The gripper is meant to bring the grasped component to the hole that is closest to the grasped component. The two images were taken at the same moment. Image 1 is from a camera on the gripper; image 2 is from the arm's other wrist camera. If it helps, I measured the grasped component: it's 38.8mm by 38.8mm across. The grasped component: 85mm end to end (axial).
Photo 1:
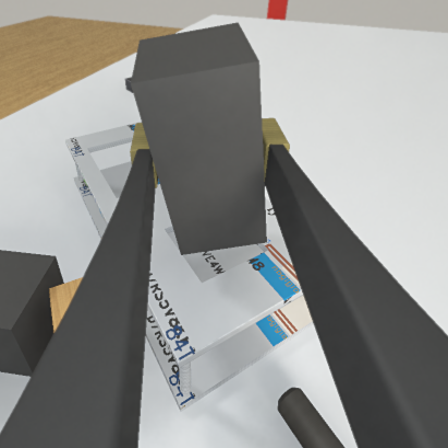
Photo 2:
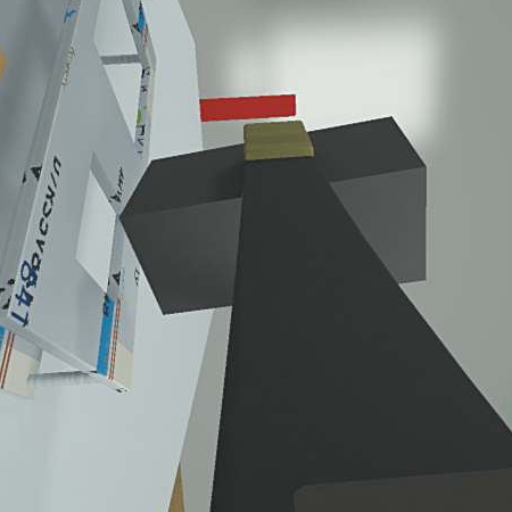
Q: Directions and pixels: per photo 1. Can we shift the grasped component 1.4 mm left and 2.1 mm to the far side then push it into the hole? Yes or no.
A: No. Tilt the grasped component's rear end 9° right and 6° to the far side, pivoting on its leading end. Twist it 27° counterclockwise, as seen from its rear end. Then make that move, and push it straight in.
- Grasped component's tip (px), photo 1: (218, 216)
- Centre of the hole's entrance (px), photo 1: (214, 239)
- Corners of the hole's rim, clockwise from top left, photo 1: (164, 229), (224, 205), (268, 250), (201, 283)
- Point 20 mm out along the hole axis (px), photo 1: (216, 210)
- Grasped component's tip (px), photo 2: (157, 234)
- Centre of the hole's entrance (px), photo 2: (105, 231)
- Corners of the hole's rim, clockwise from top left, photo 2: (93, 149), (126, 213), (117, 305), (75, 258)
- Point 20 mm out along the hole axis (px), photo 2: (163, 227)
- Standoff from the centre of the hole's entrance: 17.9 mm
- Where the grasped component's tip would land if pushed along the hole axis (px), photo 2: (104, 237)
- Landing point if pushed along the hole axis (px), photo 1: (217, 242)
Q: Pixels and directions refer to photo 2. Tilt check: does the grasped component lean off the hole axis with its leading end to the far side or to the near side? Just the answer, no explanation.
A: Far side
